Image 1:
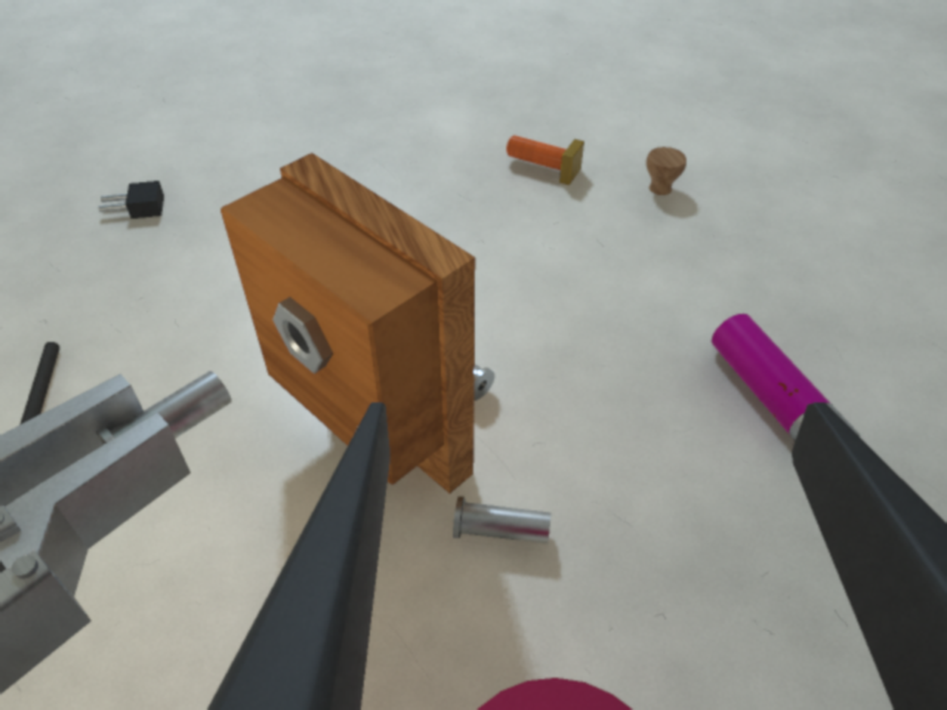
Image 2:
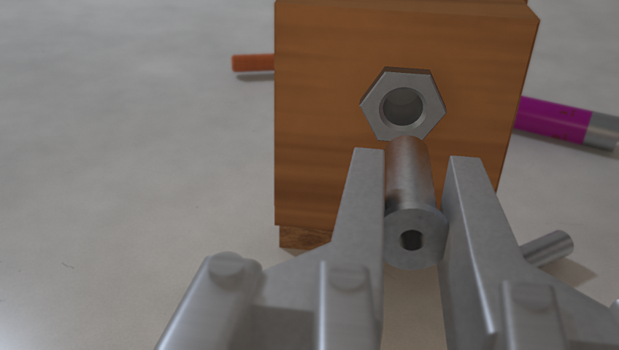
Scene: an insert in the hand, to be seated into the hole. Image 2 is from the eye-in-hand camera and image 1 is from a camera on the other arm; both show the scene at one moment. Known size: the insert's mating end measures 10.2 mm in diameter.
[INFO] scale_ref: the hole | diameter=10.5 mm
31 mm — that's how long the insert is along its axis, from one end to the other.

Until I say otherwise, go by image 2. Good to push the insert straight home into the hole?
Yes. It's lined up and straight, so guide it straight in.
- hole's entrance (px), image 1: x=296, y=339
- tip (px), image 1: x=220, y=386
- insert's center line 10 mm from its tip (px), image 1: x=186, y=407
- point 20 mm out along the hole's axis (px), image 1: x=235, y=377
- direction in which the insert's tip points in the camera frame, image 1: [0.70, -0.53, 0.48]
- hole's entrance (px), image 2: x=403, y=109
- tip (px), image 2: x=406, y=155
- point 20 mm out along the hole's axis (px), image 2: x=405, y=145
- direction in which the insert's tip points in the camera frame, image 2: [0.12, -0.52, 0.85]
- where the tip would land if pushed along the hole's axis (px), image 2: x=403, y=109
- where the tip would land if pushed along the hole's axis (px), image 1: x=296, y=339

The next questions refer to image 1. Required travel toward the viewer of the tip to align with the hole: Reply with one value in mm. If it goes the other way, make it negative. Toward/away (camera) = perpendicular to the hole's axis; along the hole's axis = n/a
0.0
